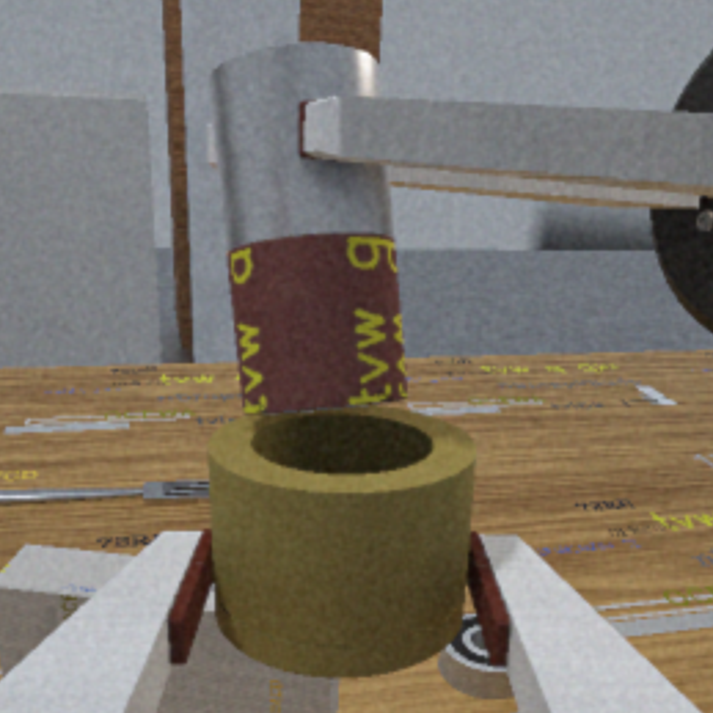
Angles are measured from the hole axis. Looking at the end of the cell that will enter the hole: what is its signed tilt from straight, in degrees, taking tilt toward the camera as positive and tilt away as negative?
15°
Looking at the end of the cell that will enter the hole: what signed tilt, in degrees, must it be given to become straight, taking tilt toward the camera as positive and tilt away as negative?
-15°
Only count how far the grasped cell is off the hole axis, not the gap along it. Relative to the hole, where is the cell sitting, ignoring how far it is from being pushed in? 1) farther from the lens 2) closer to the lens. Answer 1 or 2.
1
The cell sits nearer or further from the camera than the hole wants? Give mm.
Further, 6.0 mm.
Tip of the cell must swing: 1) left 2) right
1
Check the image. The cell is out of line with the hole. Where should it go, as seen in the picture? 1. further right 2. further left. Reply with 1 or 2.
1
